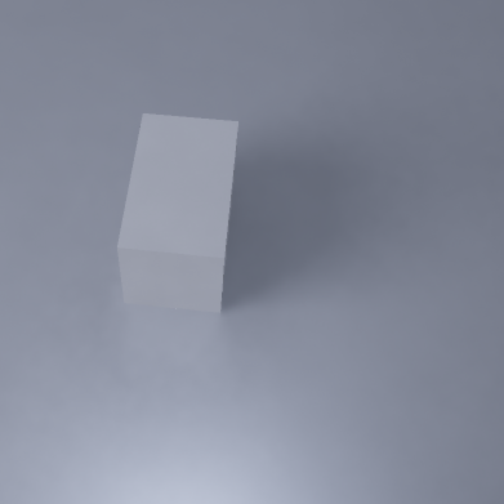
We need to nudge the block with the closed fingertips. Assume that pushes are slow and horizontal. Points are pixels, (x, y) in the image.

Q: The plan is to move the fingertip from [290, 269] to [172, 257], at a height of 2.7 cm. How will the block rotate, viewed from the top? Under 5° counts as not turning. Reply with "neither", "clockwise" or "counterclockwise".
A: clockwise
